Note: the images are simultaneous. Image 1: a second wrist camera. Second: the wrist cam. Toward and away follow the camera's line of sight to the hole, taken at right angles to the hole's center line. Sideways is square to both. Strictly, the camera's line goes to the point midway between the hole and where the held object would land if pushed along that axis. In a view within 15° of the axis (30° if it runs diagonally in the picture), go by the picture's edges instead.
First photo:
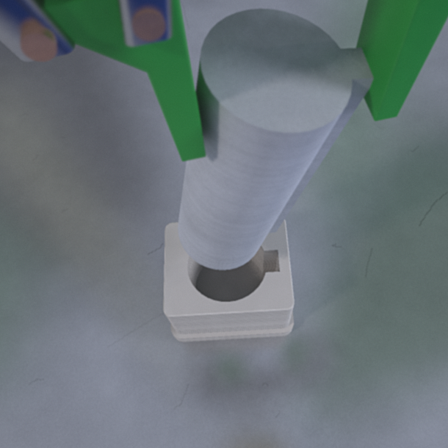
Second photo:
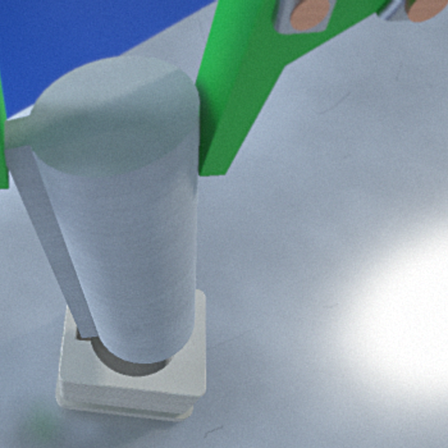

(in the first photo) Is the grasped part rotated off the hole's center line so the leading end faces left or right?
Left

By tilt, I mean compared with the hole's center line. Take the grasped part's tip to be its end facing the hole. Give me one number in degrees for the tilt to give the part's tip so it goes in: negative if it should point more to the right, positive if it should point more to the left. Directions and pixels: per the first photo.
-12°

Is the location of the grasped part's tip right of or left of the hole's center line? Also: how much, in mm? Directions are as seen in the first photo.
Left, 0.3 mm

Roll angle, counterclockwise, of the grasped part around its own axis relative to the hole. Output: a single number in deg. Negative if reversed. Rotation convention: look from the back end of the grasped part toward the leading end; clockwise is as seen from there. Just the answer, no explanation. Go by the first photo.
+10

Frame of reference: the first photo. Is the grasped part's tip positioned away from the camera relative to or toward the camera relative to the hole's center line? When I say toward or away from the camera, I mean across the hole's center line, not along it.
Away

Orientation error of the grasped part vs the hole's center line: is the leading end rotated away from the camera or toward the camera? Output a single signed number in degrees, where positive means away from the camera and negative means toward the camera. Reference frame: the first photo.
+5
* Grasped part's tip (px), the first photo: (220, 229)
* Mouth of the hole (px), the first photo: (226, 263)
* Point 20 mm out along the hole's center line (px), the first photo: (223, 242)
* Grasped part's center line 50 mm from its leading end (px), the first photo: (247, 154)
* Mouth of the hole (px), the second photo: (134, 333)
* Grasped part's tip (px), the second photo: (144, 318)
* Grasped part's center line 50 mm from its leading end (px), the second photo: (128, 221)
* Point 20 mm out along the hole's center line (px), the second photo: (141, 312)
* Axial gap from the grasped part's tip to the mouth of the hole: 23.7 mm
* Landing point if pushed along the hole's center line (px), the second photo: (135, 343)
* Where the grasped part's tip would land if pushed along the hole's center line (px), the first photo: (224, 255)

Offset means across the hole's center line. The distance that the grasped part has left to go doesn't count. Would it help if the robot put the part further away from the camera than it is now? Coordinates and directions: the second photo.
Yes

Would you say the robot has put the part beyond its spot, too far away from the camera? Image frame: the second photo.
No

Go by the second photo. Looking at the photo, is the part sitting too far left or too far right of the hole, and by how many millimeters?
Too far right, 1.6 mm
